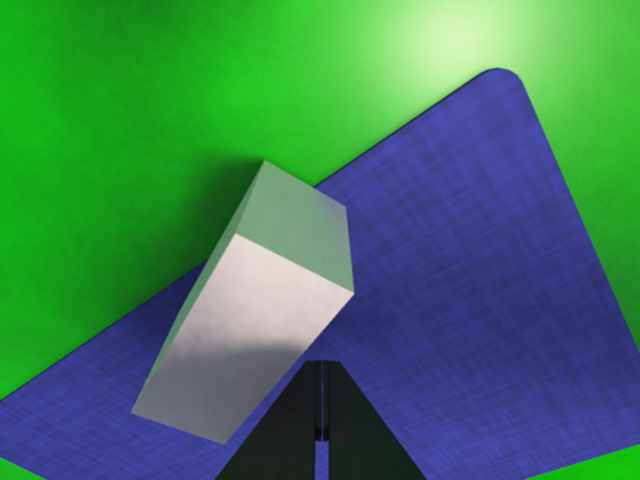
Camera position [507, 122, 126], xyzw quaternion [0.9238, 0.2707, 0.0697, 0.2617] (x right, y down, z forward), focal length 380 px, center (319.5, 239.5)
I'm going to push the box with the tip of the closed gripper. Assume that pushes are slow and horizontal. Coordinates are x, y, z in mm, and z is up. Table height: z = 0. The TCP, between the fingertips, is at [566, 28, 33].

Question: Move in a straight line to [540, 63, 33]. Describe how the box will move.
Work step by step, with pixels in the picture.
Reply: The push goes from [322, 366] to [311, 268].
In the picture, it goes mostly up.
The center of mass is at [244, 303]. Projected to the push's height, it's at [239, 319].
The push's line passes right of the center of mass.
Pushing up, right of the center of mass, turns it counterclockwise.
Answer: It slides, and turns counterclockwise by about 20° (seen from above).

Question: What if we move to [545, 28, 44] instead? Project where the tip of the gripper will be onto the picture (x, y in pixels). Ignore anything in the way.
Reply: [267, 368]

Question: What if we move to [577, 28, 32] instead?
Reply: [346, 374]

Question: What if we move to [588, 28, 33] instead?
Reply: [370, 387]

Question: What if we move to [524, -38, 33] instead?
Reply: [149, 420]
